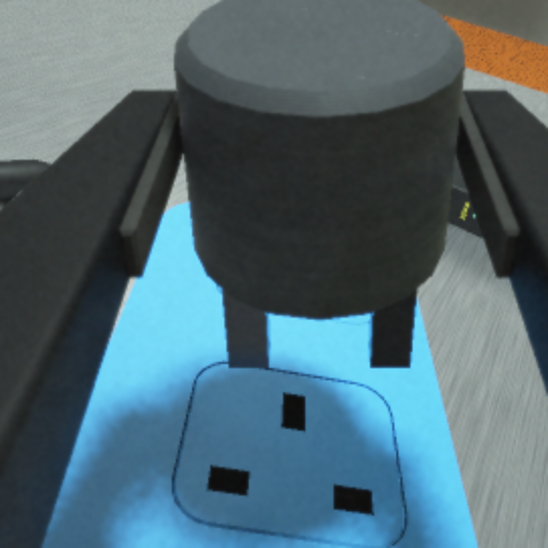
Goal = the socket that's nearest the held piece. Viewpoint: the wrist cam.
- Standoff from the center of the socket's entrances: 30.8 mm
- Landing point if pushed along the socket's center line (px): (284, 449)
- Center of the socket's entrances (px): (292, 443)
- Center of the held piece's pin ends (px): (319, 311)
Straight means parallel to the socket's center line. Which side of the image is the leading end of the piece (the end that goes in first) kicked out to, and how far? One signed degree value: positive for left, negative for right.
-10.2°
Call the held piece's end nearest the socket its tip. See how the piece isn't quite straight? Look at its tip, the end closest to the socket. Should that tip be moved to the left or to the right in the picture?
Left
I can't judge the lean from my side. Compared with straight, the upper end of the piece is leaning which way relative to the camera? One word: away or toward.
toward
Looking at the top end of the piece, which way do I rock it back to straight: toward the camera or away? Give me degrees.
Away from the camera, 11.4°
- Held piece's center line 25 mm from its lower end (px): (319, 194)
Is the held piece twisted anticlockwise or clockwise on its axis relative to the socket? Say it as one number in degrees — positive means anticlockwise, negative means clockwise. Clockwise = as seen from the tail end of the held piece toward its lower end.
0.3
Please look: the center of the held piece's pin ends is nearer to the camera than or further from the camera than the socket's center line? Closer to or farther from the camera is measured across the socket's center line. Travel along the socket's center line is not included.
Nearer
